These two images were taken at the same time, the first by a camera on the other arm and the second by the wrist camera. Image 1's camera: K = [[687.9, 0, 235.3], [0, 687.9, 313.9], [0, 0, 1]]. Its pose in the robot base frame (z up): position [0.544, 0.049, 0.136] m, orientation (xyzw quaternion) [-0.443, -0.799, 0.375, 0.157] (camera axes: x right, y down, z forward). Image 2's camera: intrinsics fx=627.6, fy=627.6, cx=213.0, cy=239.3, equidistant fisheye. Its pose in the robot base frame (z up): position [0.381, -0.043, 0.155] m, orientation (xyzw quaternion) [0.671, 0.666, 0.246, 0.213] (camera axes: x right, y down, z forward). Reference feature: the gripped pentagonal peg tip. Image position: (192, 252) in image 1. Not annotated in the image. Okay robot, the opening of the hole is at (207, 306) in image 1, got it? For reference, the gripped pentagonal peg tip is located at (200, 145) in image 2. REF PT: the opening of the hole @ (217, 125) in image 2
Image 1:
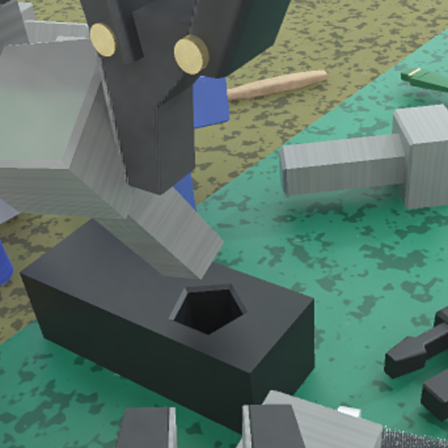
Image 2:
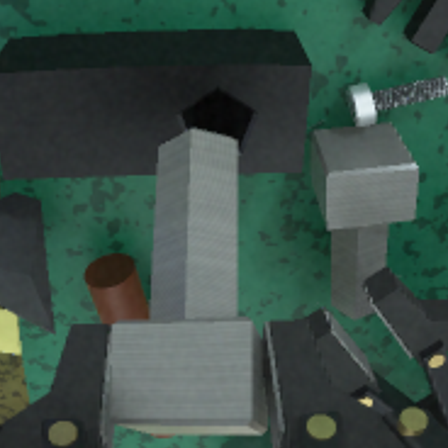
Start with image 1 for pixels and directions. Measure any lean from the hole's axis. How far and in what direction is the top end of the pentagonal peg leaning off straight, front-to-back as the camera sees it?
22° toward the camera
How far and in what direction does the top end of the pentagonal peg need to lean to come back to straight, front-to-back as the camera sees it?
22° away from the camera
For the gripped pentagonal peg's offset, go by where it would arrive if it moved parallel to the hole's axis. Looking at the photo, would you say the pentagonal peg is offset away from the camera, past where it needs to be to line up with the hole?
Yes
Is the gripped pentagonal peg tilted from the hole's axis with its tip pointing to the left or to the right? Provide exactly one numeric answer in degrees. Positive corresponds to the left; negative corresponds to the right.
-22
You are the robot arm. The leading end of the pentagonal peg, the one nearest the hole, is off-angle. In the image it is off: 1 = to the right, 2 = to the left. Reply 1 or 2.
1
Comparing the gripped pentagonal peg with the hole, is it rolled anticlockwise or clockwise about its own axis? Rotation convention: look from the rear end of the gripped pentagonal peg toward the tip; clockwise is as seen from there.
anticlockwise
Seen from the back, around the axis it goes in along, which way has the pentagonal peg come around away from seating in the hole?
Counterclockwise
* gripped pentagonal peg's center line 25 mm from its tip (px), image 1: (138, 200)
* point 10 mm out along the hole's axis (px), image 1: (203, 275)
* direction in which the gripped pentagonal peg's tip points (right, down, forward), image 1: [0.40, 0.35, 0.85]
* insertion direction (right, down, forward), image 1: [0.08, 0.74, 0.67]
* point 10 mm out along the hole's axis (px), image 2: (219, 146)
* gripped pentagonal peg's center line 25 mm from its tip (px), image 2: (197, 255)
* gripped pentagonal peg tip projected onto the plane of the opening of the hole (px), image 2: (198, 116)
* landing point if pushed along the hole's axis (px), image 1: (199, 295)
